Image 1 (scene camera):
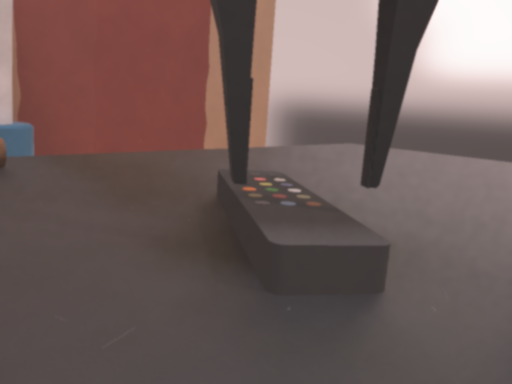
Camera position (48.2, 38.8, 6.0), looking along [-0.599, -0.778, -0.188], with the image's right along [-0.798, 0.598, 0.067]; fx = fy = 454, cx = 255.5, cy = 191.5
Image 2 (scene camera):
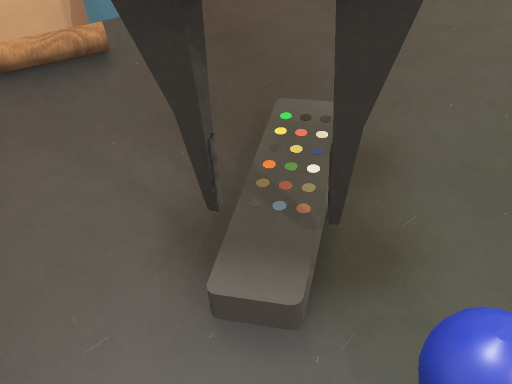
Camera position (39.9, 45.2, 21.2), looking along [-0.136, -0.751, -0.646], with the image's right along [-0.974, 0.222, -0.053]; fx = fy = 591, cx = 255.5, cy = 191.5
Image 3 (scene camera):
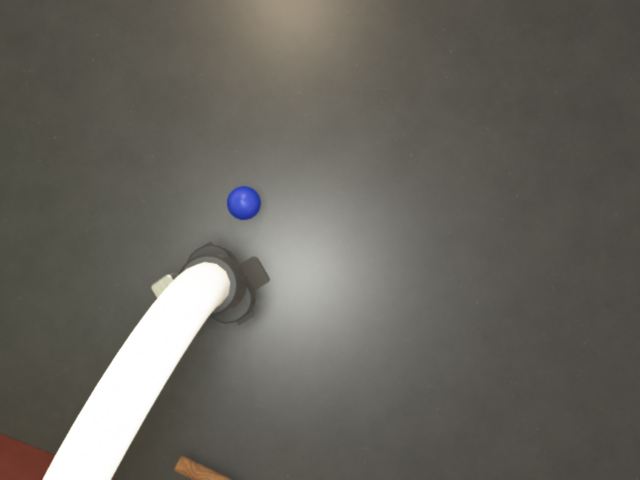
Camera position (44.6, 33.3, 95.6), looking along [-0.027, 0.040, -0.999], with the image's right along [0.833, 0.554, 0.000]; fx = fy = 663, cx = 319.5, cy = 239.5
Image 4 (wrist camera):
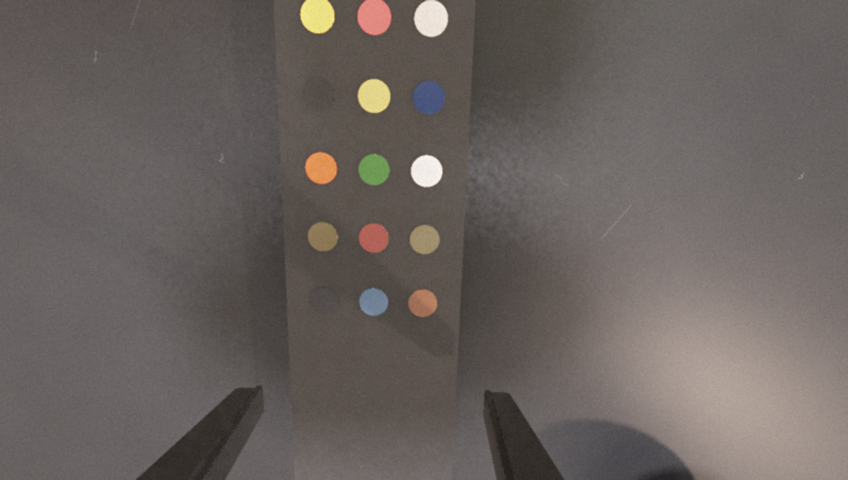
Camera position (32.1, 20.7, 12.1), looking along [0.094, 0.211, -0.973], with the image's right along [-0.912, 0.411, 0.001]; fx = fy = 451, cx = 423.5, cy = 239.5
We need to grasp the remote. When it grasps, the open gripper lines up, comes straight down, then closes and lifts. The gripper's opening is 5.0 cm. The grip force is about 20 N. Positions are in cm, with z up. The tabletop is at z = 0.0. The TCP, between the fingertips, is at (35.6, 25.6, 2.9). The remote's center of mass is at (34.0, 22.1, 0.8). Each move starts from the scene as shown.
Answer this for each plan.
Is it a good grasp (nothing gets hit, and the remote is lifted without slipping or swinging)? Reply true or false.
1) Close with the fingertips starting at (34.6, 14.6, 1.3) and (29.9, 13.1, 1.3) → false
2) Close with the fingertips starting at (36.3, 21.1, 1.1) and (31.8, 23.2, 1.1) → true
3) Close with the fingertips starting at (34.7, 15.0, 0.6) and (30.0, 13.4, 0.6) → false
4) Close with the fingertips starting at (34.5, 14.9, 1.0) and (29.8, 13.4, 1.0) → false
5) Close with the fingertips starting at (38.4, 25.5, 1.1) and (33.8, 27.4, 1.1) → true
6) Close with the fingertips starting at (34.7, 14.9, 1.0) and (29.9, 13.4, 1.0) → false
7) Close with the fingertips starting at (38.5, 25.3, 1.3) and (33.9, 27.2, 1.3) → true
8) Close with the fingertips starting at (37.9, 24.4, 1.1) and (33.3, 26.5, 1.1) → true
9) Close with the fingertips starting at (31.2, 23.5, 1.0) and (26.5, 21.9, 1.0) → false
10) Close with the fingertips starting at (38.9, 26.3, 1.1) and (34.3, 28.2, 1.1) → true
